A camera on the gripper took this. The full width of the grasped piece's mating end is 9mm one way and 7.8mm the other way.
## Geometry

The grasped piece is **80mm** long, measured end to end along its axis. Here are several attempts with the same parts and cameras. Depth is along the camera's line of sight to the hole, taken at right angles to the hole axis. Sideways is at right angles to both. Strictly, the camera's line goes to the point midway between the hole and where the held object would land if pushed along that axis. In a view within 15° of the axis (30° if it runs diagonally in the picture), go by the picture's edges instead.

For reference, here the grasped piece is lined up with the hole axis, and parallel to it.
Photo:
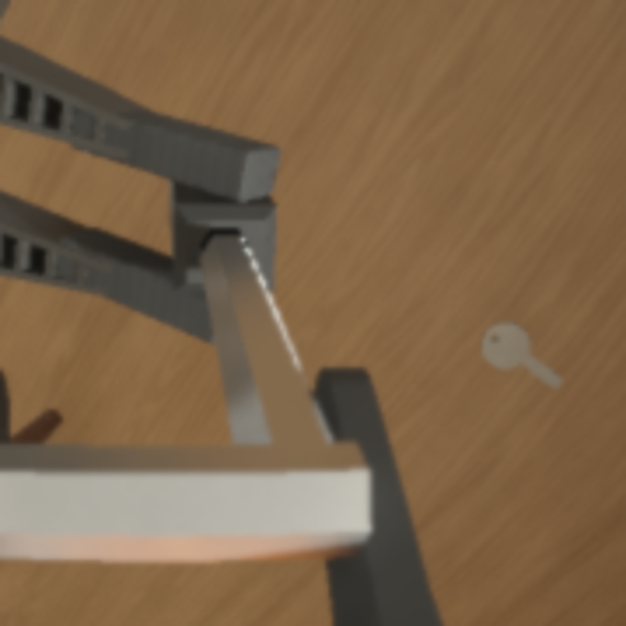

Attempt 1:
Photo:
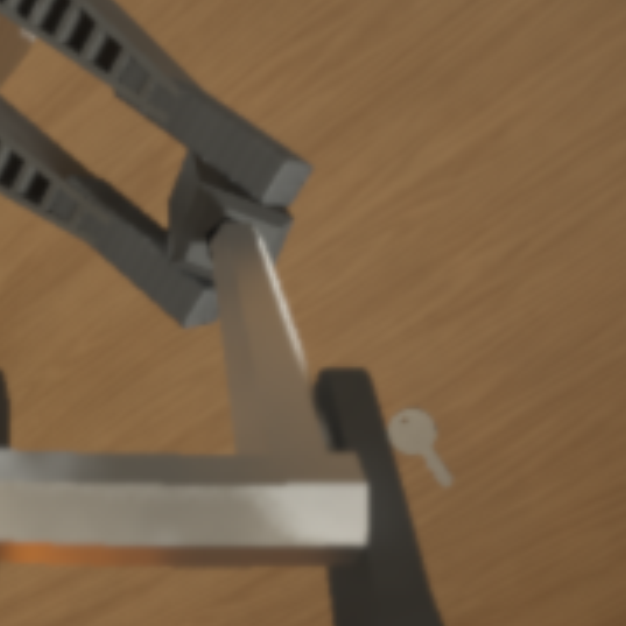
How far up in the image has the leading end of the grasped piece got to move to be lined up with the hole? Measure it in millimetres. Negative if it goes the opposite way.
-1.3

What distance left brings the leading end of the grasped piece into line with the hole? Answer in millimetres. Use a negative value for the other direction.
+0.5

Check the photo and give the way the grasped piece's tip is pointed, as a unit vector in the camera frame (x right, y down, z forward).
[0.02, -0.35, 0.94]

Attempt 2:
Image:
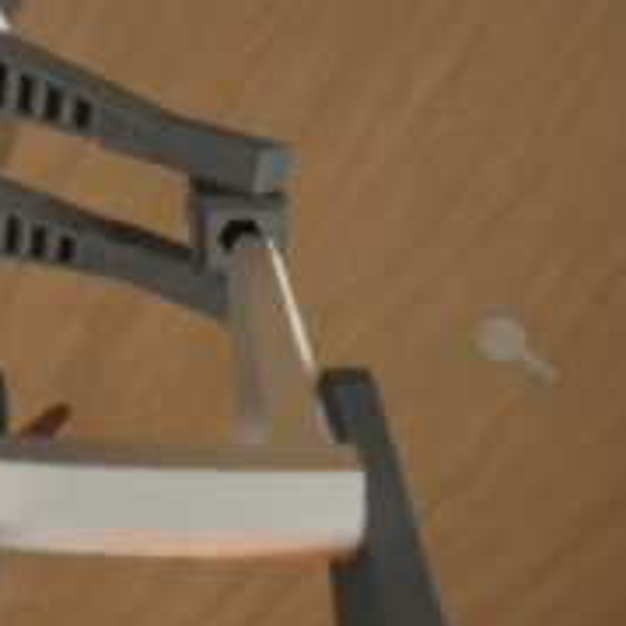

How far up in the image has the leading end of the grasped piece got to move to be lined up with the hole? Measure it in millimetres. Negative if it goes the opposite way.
-1.4

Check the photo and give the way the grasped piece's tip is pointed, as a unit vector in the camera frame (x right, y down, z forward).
[0.06, -0.31, 0.95]

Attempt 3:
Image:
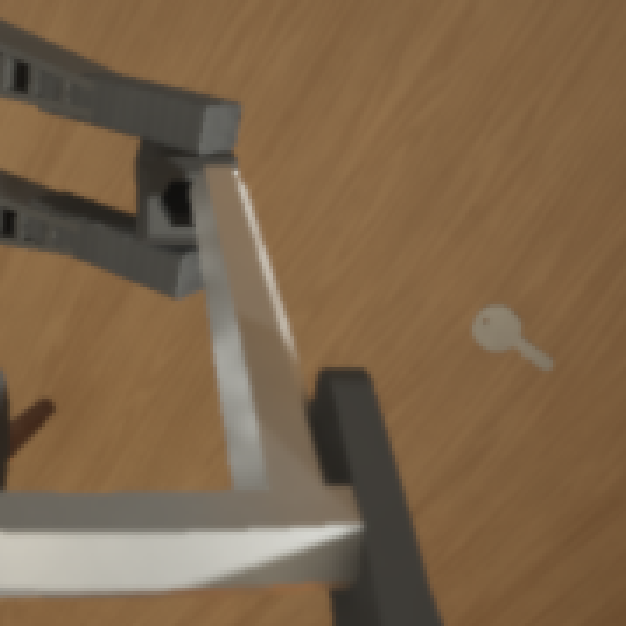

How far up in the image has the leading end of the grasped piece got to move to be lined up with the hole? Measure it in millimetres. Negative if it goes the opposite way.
-4.4

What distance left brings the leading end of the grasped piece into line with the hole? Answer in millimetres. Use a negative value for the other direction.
+4.9

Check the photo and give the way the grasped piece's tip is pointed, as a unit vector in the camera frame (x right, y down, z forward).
[-0.02, -0.50, 0.86]

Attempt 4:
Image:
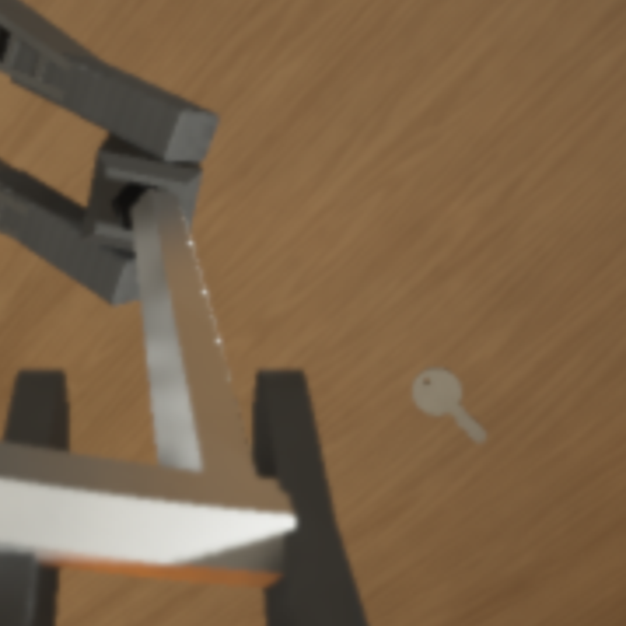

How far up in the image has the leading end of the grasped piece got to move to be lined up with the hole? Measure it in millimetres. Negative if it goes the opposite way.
+0.6

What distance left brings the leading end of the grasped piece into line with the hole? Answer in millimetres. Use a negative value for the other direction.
+3.1

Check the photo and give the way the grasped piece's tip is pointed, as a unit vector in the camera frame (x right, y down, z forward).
[-0.07, -0.44, 0.90]

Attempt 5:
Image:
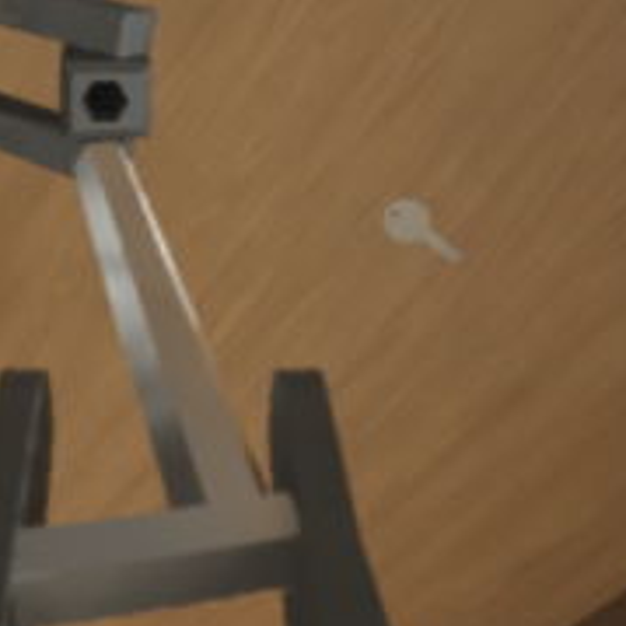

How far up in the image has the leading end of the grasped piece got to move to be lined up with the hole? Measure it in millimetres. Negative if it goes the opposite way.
+4.1

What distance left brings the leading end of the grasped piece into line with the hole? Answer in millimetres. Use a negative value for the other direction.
-1.5

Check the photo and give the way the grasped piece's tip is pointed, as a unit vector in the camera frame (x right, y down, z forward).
[-0.21, -0.56, 0.80]

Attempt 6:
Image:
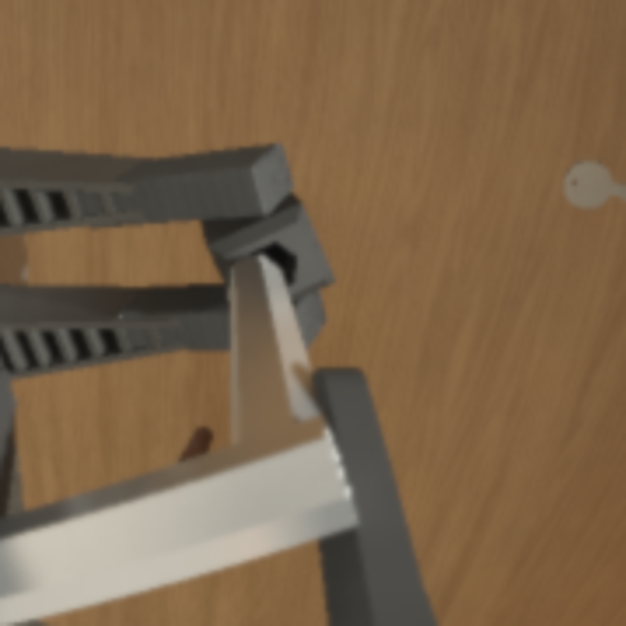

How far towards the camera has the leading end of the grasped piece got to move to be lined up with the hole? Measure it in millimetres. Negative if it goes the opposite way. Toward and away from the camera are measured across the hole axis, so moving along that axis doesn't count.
+0.1

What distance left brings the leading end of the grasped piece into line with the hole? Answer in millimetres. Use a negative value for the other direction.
-3.4

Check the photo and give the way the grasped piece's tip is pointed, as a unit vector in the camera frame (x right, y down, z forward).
[0.08, -0.24, 0.97]

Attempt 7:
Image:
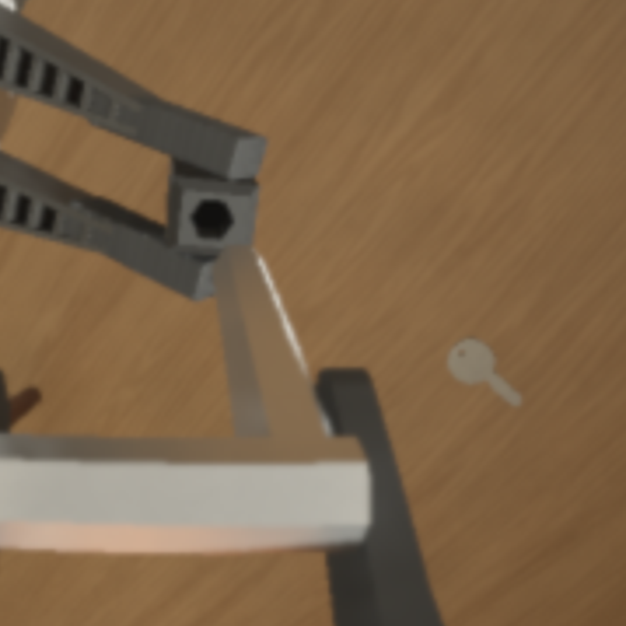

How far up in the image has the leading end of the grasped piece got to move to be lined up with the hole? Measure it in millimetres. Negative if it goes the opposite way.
+2.2

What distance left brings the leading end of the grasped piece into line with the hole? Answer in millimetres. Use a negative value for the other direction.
+2.9

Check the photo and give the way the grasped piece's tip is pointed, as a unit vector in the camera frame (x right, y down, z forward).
[0.03, -0.28, 0.96]
